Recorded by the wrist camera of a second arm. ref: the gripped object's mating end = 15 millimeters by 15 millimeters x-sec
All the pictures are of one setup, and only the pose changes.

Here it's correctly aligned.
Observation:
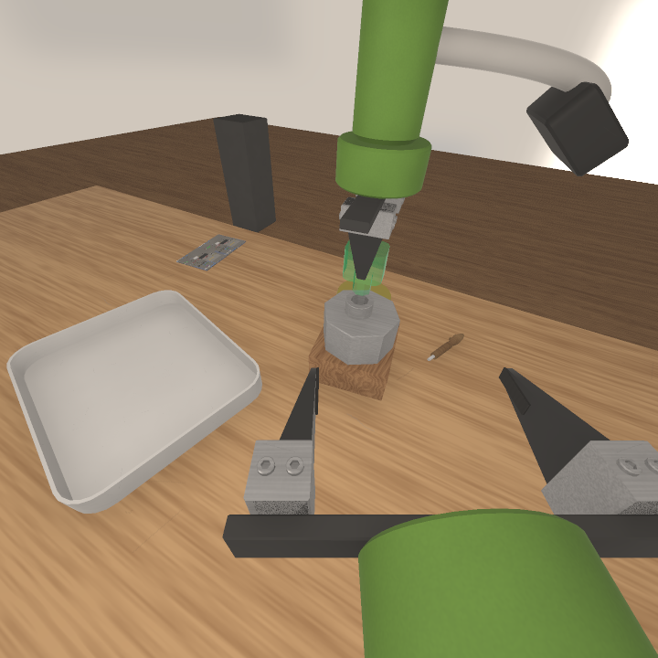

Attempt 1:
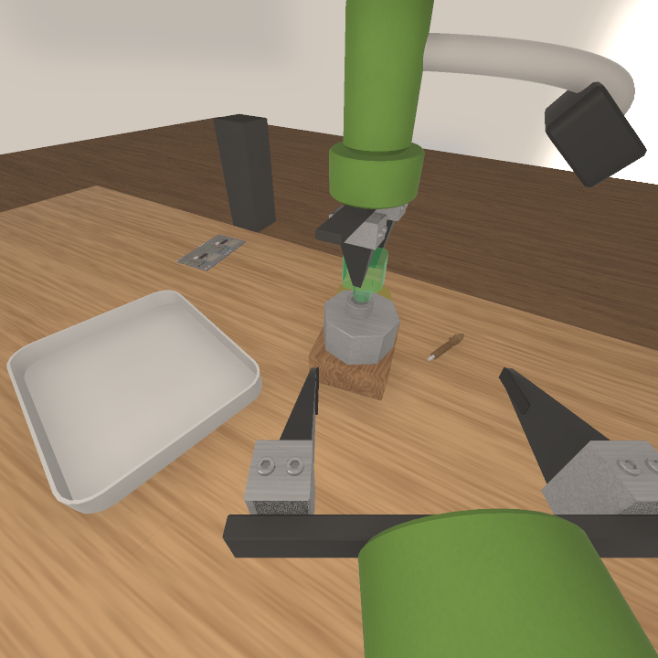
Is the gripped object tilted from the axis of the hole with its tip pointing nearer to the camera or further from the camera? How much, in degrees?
1° further
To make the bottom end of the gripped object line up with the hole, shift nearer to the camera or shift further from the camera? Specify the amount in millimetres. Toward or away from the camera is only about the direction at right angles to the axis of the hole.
4.4 mm further
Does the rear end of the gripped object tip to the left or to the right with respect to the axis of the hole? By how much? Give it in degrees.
3° left
